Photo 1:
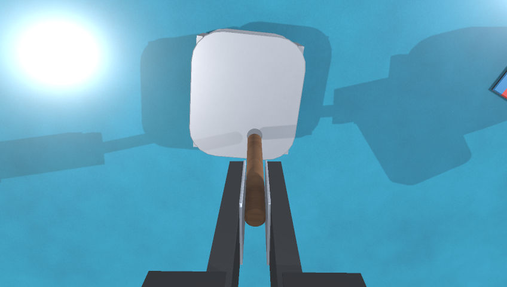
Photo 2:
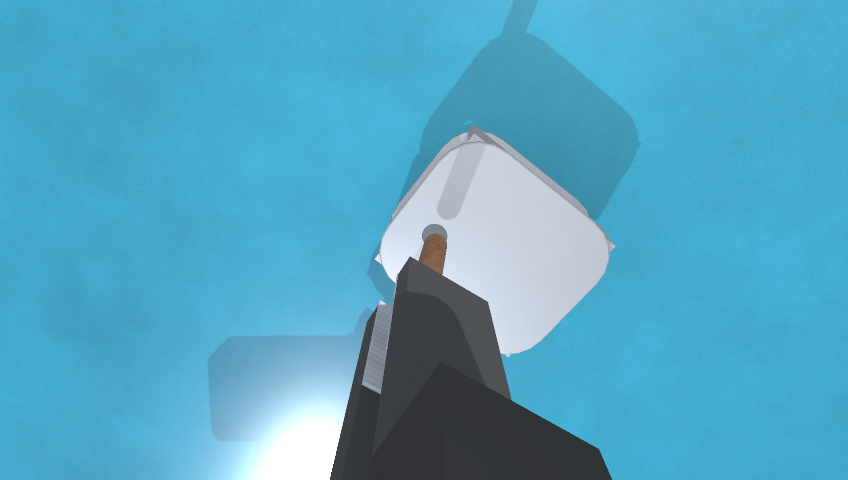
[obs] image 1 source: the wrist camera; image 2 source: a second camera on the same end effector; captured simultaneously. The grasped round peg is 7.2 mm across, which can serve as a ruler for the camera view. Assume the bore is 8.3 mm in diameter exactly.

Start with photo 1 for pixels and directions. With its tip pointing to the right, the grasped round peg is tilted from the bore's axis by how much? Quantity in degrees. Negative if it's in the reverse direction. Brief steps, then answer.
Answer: Tip at (254, 139)
50 mm back along its center line: (255, 190)
If it were straight, that would be at (258, 186)
The difference has a component of 3.8 px to the left
At about 2.65 px/mm, that's 3.8 / 2.65 = 1.4 mm
Its tail end leans asin(1.4 / 50) = 2° that way, so its tip points to the right
Final answer: +2
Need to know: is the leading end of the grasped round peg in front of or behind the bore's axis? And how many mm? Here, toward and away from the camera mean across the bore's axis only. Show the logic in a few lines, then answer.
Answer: Photo 1: tip at (254, 139), bore at (254, 135)
Photo 2: tip at (435, 244), bore at (434, 236)
Let g be the gap along the axis, d the offset away from photo 1's camera, and s the offset to the right in photo 1
s ≈ -0.2 mm
In photo 1 it looks 1.9 mm out along the axis: 0.35 g + 0.94 d = 1.9
In photo 2 it looks 2.4 mm out along the axis: 0.31 g - 0.28 d + 0.91 s = 2.4
Solving: g = 7.6 mm, d = -0.8 mm
Final answer: in front, 0.8 mm
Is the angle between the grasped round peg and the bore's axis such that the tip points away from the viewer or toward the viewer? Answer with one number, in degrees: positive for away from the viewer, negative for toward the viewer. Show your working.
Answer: Tip at (254, 139)
50 mm back along its center line: (255, 190)
If it were straight, that would be at (258, 186)
The difference has a component of 3.0 px away from the viewer
At about 2.33 px/mm, that's 3.0 / 2.33 = 1.3 mm
Its tail end leans asin(1.3 / 50) = 1° that way, so its tip points toward the viewer
Final answer: -1
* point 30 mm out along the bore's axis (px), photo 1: (256, 158)
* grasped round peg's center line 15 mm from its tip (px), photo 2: (432, 259)
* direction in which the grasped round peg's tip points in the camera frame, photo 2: [0.09, -0.29, 0.95]
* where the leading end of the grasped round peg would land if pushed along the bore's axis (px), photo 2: (437, 236)
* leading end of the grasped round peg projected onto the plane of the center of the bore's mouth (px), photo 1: (254, 134)
